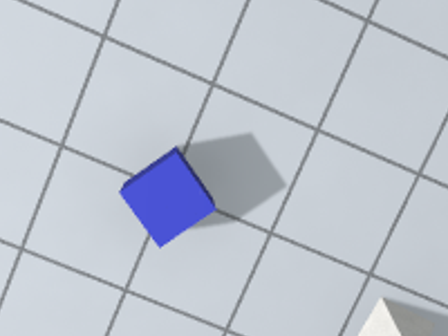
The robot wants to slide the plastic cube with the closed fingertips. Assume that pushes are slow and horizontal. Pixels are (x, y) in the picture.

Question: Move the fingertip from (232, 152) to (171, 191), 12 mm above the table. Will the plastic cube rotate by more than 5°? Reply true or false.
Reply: false

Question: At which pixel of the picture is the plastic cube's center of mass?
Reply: (168, 195)

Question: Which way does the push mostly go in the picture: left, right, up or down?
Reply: left
